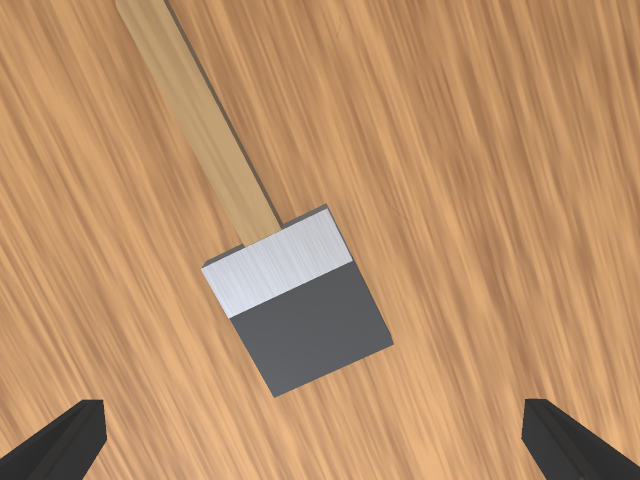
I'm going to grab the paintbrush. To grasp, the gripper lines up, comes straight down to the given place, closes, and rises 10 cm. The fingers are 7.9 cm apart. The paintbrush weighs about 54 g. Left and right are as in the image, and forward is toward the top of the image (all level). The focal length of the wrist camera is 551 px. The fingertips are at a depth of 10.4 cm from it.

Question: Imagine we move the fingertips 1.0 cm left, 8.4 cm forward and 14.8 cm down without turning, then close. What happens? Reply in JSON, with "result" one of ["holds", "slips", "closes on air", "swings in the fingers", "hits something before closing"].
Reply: {"result": "hits something before closing"}
